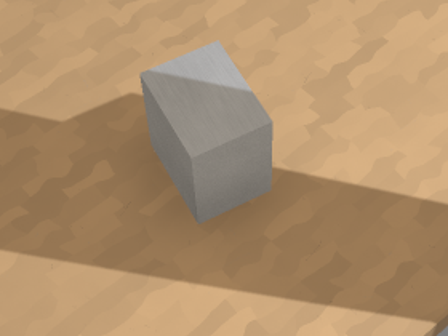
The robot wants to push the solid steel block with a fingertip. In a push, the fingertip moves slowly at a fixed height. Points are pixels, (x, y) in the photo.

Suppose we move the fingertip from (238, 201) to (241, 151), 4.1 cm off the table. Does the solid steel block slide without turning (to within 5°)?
No.
